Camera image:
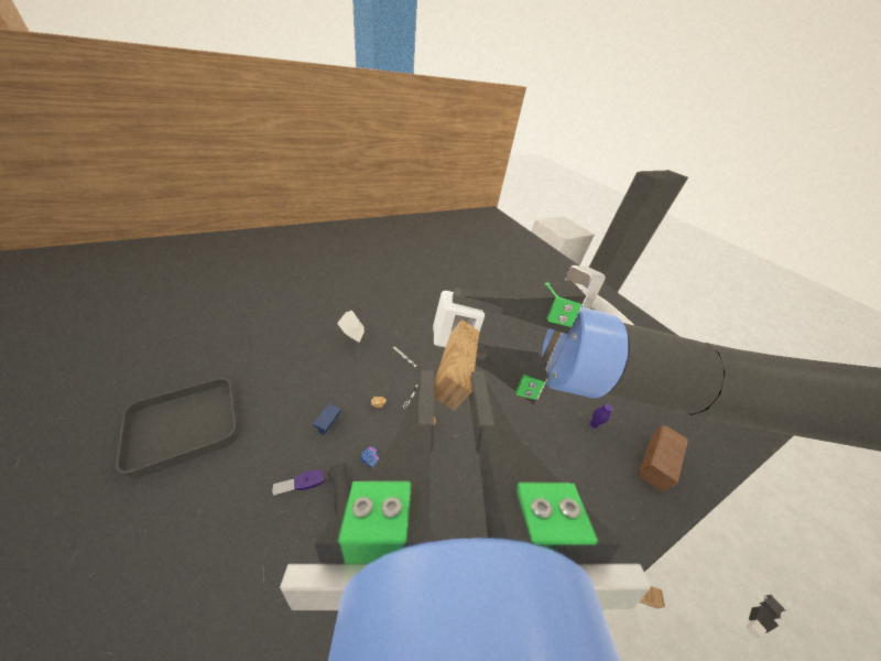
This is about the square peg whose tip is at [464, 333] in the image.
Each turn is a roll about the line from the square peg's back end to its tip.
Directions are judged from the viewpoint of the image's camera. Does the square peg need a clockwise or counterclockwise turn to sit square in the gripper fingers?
counterclockwise
